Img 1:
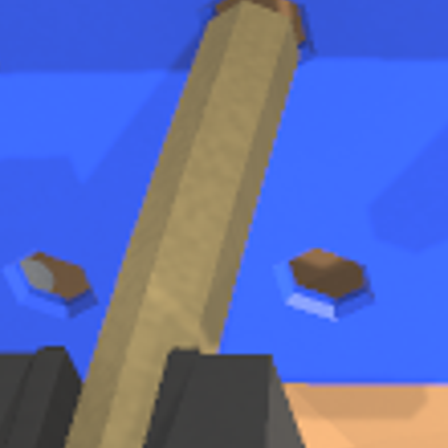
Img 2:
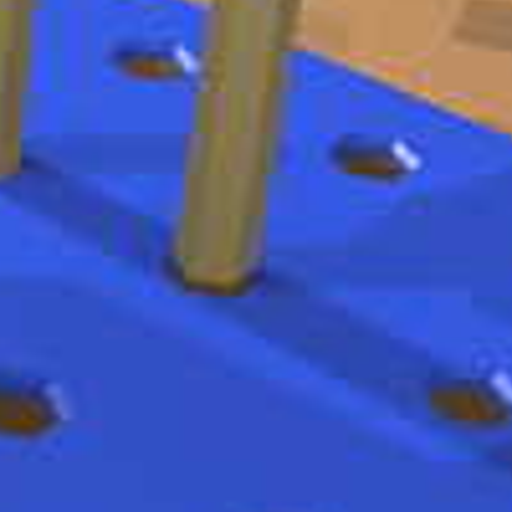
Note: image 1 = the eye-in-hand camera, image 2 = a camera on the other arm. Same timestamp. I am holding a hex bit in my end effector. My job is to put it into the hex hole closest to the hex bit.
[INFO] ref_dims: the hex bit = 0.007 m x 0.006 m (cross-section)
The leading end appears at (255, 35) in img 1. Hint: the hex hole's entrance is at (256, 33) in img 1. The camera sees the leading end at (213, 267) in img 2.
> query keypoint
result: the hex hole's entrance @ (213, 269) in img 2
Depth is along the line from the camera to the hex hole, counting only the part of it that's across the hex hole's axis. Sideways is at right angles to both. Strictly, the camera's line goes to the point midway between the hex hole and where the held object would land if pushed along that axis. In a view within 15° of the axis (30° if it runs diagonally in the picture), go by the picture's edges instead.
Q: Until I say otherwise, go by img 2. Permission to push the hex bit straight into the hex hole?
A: Yes. It's lined up and straight, so guide it straight in.
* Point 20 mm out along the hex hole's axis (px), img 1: (188, 241)
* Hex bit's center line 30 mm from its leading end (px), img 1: (150, 375)
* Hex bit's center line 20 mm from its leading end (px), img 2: (247, 55)
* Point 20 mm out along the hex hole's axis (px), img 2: (246, 58)
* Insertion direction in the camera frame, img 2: [-0.04, 0.88, 0.47]
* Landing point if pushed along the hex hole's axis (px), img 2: (213, 269)
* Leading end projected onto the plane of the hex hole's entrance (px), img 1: (256, 33)
